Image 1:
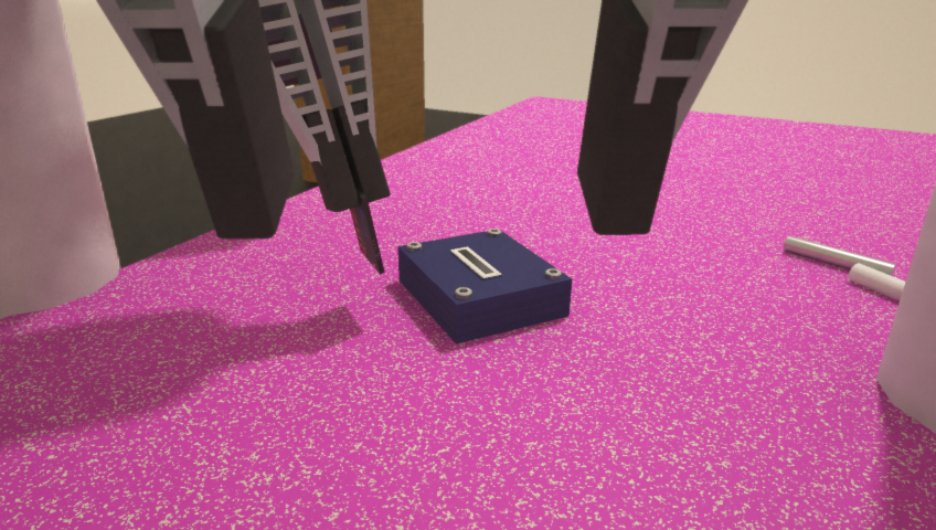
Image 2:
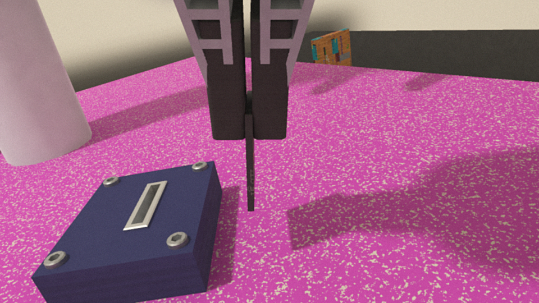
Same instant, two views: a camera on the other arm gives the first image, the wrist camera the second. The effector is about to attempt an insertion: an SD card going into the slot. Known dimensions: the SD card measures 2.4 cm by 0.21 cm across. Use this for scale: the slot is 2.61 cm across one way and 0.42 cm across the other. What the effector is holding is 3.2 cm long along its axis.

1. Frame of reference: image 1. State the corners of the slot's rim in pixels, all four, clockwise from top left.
(457, 250), (465, 249), (494, 272), (485, 274)

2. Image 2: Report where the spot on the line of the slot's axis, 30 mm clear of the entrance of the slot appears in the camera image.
(118, 129)

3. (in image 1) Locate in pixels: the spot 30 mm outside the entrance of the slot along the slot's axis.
(476, 191)

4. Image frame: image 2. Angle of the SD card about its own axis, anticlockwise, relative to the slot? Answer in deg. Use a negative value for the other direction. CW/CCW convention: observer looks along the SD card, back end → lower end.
0.0

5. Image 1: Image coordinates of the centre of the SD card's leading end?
(372, 261)

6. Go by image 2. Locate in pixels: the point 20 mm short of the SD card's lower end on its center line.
(250, 137)

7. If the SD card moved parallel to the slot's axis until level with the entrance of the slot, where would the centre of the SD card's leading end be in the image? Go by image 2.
(253, 199)

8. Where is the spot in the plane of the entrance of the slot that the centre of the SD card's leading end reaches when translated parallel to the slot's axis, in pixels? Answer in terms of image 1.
(372, 269)

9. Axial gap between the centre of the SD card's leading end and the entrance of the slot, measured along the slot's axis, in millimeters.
3 mm

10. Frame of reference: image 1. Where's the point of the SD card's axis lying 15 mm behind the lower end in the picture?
(364, 228)

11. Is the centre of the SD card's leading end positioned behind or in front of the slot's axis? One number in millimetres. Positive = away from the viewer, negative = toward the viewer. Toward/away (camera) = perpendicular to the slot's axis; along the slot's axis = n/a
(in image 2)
-22

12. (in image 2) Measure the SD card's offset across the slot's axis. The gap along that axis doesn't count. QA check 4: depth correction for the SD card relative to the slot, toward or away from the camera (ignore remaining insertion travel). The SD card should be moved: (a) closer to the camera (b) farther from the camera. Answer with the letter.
b

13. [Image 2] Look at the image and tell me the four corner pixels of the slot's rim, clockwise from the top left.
(150, 185), (160, 183), (142, 222), (130, 224)

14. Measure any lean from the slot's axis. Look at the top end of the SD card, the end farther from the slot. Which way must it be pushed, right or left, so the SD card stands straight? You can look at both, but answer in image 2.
Left

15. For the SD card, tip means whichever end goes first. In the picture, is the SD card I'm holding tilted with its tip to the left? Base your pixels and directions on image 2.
Yes

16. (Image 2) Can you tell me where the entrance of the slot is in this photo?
(147, 202)

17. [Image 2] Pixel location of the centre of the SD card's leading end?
(251, 191)

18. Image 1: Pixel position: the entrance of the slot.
(475, 261)

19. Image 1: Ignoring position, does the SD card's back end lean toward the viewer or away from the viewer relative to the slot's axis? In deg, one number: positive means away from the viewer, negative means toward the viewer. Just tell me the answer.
-4.3

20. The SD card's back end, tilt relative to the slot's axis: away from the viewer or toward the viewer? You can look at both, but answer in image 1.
toward
